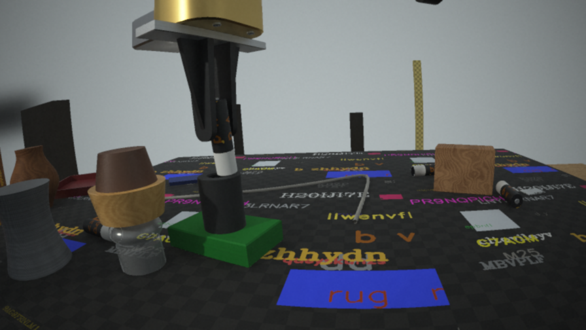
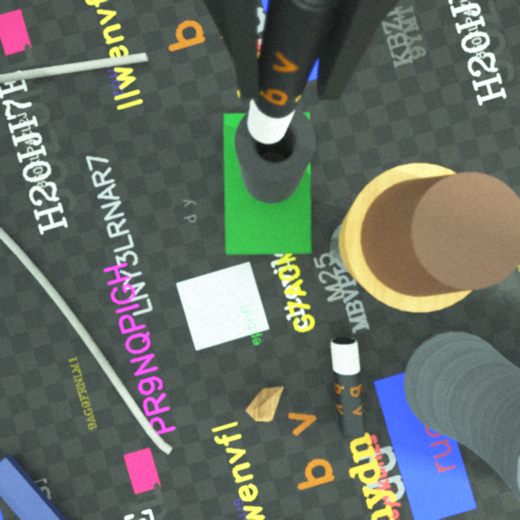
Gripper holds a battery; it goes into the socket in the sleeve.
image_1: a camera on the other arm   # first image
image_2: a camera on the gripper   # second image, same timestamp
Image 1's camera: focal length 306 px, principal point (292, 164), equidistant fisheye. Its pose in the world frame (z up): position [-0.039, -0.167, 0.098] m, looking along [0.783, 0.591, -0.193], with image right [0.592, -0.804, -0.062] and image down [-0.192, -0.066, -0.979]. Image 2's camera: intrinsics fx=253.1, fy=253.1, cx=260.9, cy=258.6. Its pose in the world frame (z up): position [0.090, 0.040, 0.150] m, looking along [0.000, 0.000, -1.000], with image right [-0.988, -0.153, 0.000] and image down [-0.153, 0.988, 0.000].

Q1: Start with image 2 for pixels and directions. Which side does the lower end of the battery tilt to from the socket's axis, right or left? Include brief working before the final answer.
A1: Lower end at (266, 125)
30 mm back along its center line: (286, 60)
If it were straight, that would be at (269, 62)
The difference has a component of 17.0 px right
At about 3.93 px/mm, that's 17.0 / 3.93 = 4.3 mm
Its upper end leans asin(4.3 / 30) = 8° that way, so its lower end points left
Final answer: Left
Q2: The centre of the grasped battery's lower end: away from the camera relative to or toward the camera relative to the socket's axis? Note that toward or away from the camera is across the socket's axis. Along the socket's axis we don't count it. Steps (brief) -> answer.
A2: Image 2: lower end at (266, 125), socket at (275, 140)
Image 1: lower end at (227, 172), socket at (218, 174)
Let g be the gap along the axis, d the offset away from image 2's camera, and s the offset to the right in image 2
s ≈ -3.6 mm
In image 2 it looks 5.0 mm out along the axis: 0.43 g + 0.9 d + 0.04 s = 5.0
In image 1 it looks 1.0 mm out along the axis: 0.98 g - 0.15 d - 0.14 s = 1.0
Solving: g = 1.3 mm, d = 5.1 mm
Final answer: Away
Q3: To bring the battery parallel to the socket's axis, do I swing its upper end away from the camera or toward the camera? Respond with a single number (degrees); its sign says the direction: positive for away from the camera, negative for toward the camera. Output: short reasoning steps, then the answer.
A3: If it were straight, the battery would be seen about 28° from end-on
It's seen about 31° from end-on
Its upper end leans 31 - 28 = 3° away from the camera, so its lower end points toward the camera
Final answer: -3
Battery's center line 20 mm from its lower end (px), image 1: (222, 144)
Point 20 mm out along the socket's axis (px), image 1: (215, 146)
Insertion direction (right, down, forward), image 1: [0.06, 0.98, 0.19]
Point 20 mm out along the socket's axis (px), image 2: (278, 109)
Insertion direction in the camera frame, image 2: [0.00, 0.00, 1.00]
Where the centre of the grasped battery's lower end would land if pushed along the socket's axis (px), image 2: (266, 126)
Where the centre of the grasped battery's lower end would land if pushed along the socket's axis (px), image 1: (227, 174)
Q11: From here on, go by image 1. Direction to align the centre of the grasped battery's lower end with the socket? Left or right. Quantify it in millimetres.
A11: Left, 6.1 mm
